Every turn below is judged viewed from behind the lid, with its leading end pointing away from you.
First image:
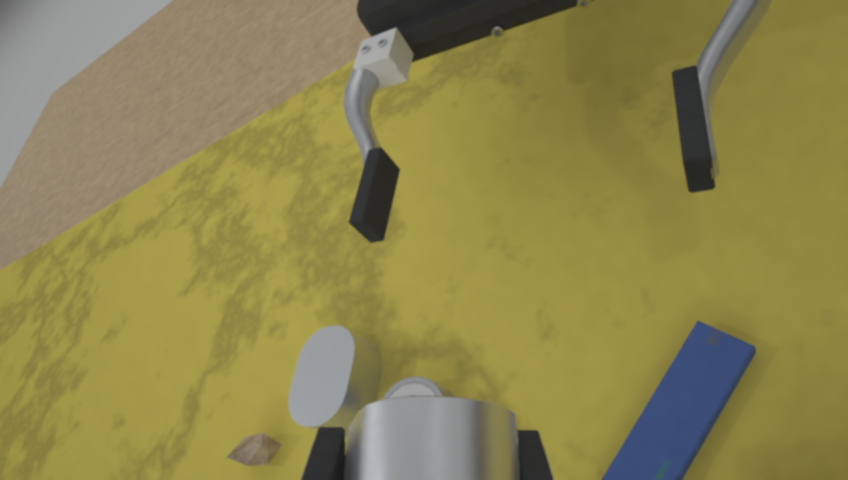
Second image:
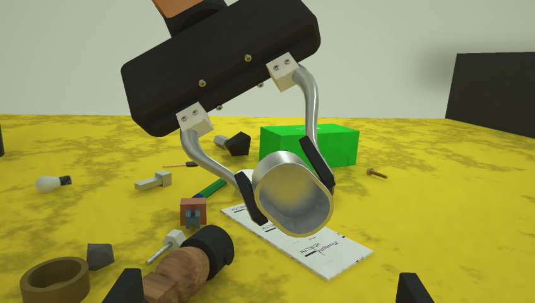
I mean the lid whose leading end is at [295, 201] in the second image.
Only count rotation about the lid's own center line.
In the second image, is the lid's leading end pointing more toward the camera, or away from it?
Toward

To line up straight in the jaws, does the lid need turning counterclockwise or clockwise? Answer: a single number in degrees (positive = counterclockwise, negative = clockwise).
+15.1
